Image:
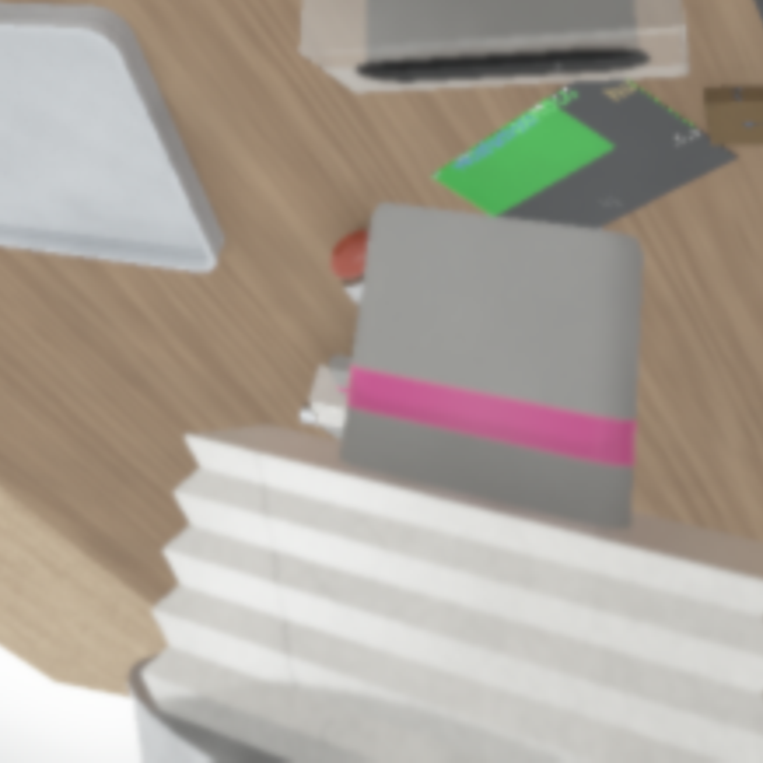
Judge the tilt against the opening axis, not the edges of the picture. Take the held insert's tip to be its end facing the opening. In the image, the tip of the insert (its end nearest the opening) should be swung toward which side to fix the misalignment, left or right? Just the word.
left
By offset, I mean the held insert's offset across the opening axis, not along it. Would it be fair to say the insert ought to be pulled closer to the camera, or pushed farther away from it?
pulled
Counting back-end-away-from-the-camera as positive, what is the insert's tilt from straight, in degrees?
1.8 degrees
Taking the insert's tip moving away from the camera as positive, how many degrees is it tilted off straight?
-1.8°
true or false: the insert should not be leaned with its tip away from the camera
false
